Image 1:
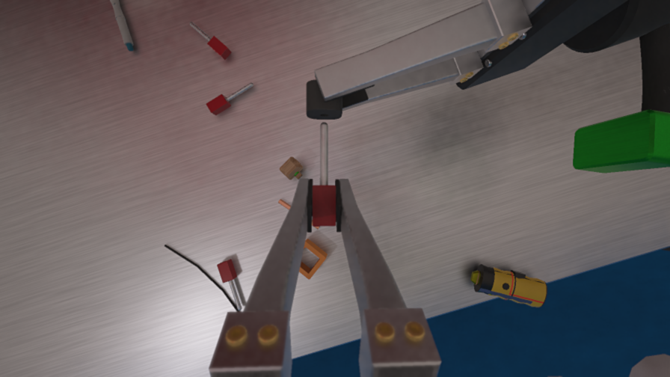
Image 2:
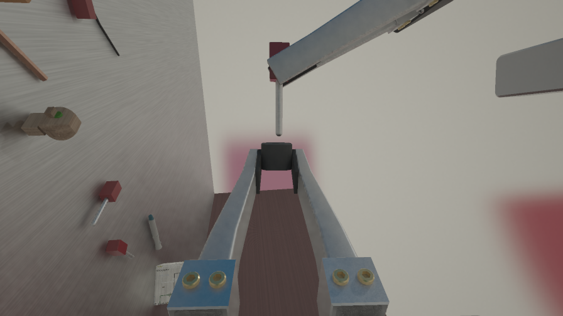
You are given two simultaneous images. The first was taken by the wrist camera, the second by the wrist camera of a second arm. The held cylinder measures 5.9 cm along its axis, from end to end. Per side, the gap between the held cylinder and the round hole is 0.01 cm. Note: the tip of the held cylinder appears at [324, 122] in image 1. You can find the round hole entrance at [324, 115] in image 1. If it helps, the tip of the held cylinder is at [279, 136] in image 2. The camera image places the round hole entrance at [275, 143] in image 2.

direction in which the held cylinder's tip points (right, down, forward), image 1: [0.00, -1.00, 0.06]
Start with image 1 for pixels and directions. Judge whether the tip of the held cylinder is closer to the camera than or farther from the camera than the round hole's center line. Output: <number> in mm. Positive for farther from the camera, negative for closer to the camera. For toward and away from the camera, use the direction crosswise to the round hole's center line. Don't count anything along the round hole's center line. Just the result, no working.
-2.3
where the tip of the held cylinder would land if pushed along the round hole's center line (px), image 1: [324, 114]
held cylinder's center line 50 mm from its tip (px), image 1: [323, 210]
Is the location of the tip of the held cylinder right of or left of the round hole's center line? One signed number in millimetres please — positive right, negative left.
-0.1
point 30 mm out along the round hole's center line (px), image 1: [323, 166]
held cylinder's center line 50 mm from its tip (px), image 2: [279, 58]
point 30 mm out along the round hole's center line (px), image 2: [275, 97]
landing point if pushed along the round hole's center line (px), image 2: [278, 143]
